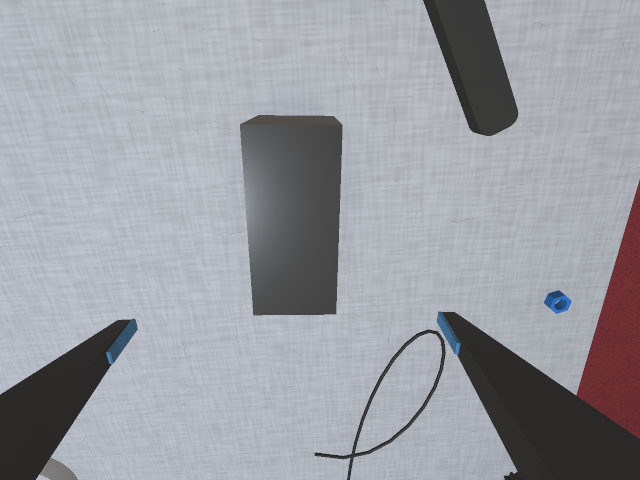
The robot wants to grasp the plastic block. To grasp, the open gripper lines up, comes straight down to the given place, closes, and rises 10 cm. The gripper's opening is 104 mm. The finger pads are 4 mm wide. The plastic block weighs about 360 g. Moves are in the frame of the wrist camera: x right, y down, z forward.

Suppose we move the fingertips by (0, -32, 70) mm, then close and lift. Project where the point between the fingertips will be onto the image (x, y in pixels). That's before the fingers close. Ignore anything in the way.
(299, 231)

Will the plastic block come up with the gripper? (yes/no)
no

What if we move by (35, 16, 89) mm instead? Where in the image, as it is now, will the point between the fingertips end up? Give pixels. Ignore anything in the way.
(359, 313)

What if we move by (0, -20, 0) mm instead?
(288, 262)

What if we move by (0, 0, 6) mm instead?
(290, 316)

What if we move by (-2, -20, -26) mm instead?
(274, 266)
